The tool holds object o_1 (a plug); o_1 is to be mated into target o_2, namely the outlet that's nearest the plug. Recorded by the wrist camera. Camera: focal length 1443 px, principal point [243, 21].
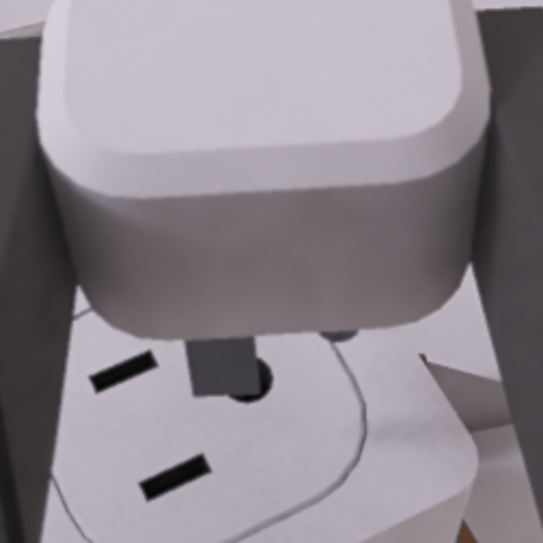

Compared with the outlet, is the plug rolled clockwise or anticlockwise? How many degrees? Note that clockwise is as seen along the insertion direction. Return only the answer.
24° clockwise
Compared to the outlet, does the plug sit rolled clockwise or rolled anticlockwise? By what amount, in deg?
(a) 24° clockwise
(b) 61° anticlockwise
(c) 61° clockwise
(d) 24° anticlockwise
a
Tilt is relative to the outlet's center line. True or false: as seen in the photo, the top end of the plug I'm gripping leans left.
True
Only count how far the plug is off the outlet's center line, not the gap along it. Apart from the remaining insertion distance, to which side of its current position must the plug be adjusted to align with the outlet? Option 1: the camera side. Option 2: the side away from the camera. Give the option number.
1
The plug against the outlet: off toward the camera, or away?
away
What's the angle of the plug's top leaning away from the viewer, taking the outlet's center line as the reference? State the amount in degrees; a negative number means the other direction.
-1
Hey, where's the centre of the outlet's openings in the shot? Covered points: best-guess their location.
[194, 402]
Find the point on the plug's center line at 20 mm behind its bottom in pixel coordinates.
[270, 212]
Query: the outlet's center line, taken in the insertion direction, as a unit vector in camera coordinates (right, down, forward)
[-0.01, 0.66, 0.75]
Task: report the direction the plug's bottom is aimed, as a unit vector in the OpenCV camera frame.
[0.05, 0.65, 0.76]
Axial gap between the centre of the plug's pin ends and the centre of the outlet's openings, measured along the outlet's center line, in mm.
11.2 mm
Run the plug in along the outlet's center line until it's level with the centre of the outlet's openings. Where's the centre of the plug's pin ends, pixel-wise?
[273, 381]
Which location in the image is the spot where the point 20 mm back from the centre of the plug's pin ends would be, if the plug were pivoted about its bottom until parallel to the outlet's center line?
[283, 210]
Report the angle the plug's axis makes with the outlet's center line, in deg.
3
